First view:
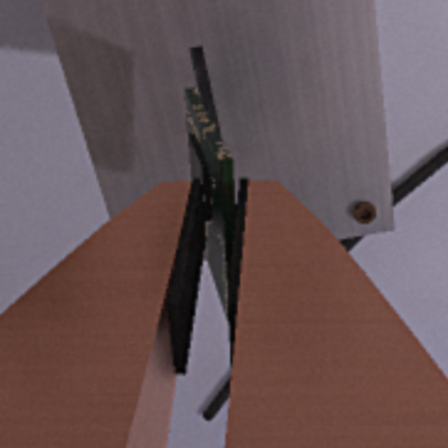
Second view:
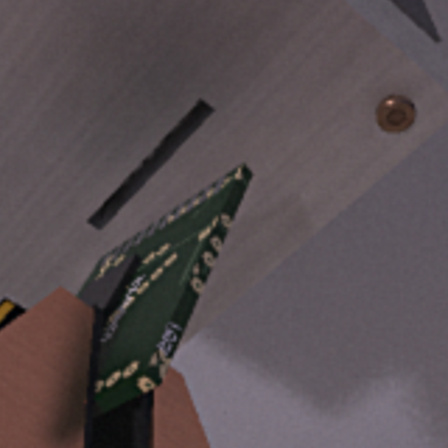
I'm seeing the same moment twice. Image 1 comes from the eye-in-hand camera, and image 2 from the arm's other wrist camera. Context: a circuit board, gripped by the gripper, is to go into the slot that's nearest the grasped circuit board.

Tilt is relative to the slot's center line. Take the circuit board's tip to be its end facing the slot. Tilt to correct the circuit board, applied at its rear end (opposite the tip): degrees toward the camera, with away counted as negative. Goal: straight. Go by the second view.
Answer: -2°
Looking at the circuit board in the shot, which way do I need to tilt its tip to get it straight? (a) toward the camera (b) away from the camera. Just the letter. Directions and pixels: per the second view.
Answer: a
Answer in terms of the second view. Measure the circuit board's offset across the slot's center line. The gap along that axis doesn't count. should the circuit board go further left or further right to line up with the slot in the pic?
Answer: further left
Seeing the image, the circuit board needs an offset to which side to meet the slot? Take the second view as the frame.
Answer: The left
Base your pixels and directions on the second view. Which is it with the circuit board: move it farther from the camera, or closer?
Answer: Move it farther from the camera, 1 mm.
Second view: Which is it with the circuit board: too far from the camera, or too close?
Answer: Too close to the camera, 1 mm.
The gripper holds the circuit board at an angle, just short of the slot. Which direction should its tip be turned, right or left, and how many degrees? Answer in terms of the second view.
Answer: Left, 13 degrees
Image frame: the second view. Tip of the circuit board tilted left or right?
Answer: Right
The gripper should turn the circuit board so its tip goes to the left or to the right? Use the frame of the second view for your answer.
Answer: So the tip goes to the left.
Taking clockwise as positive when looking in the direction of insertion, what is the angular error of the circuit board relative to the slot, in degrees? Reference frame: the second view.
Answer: 8°
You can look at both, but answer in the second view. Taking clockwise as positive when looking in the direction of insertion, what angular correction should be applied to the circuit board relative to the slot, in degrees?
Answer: -8°
